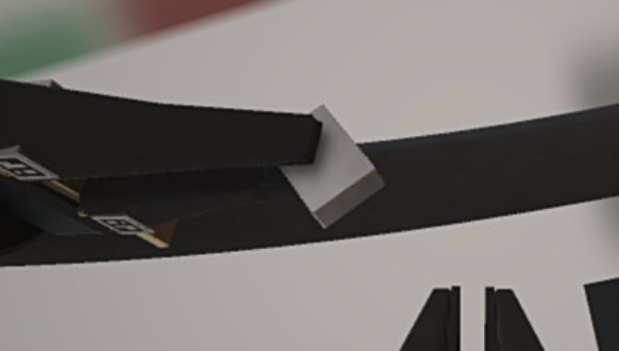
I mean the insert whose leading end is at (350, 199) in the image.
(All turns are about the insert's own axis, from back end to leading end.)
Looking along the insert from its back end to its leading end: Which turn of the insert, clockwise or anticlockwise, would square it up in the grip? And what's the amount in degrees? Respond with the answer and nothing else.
Clockwise, 4 degrees
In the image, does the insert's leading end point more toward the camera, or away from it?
Toward
